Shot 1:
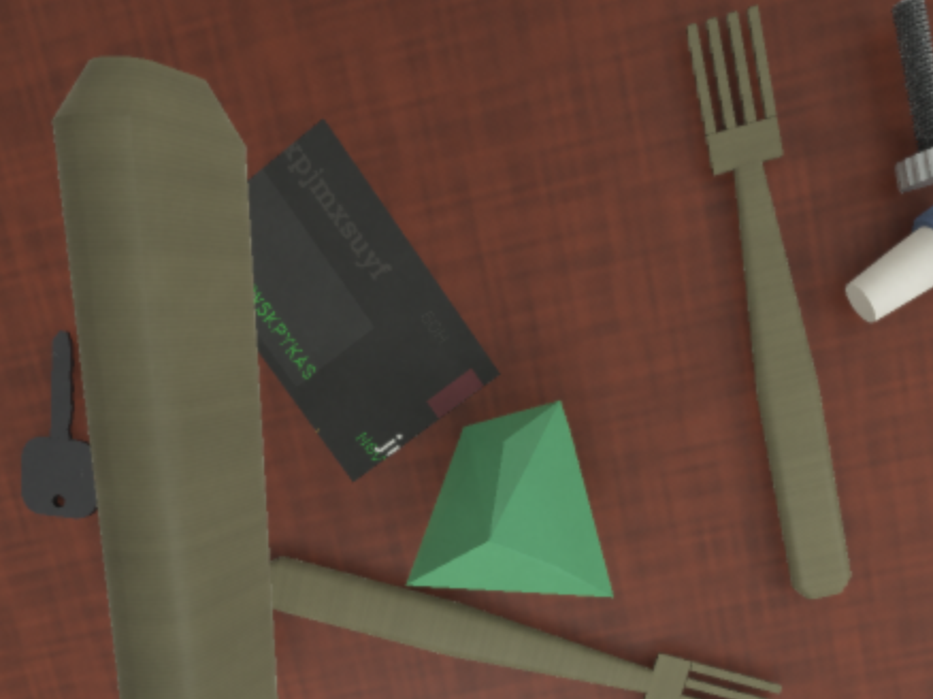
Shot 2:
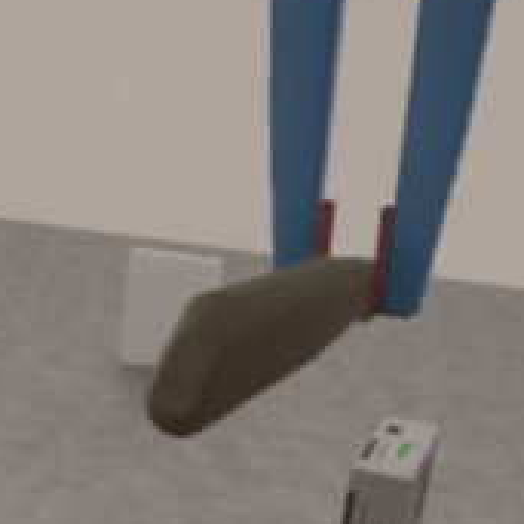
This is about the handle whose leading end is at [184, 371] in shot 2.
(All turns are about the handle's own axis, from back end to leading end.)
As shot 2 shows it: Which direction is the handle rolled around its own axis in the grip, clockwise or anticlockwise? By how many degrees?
Clockwise, 22°

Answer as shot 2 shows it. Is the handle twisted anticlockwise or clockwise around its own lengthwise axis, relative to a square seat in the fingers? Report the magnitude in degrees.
Clockwise, 22°

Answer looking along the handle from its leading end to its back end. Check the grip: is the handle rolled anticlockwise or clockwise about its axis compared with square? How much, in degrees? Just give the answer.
Clockwise, 22°
